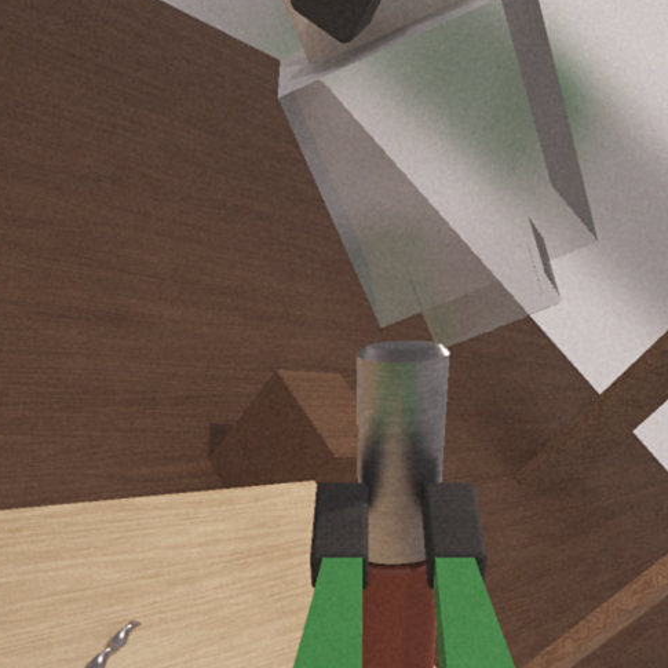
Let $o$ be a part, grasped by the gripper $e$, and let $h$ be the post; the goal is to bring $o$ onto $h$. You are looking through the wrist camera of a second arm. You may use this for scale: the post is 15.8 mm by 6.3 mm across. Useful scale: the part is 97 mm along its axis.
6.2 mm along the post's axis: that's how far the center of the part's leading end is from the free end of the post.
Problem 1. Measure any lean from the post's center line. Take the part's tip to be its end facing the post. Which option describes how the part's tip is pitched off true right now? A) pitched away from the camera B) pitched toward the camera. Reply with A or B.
A
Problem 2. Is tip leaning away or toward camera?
away
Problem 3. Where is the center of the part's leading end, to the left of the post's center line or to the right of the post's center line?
Right
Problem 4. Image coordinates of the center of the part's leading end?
(492, 311)
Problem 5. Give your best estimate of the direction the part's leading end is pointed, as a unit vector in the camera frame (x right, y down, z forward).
[0.37, 0.75, 0.55]
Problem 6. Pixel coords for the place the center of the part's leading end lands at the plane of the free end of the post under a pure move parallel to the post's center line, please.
(489, 345)
